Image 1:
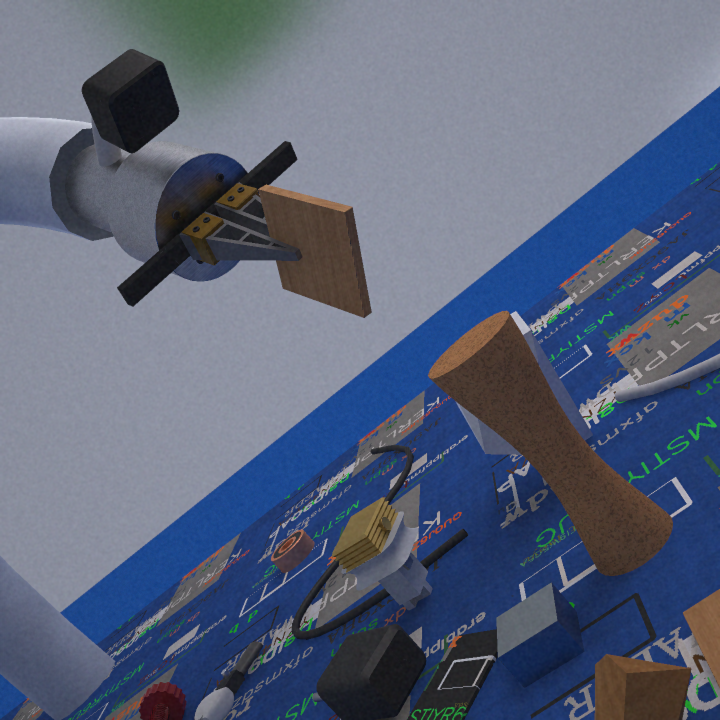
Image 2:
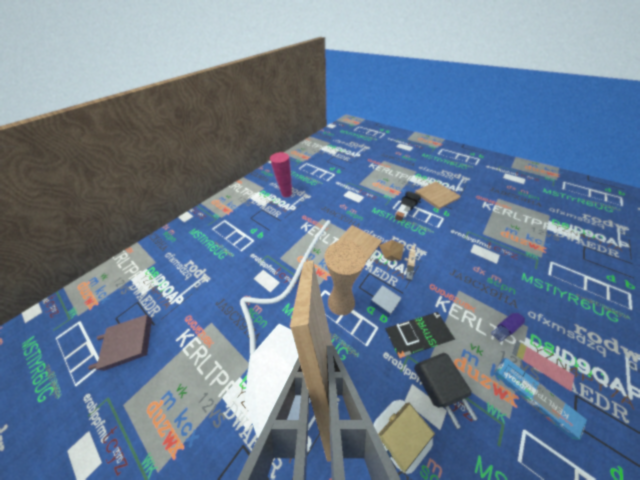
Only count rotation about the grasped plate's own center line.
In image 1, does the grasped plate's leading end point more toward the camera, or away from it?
toward
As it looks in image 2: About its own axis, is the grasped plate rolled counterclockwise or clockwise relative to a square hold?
counterclockwise
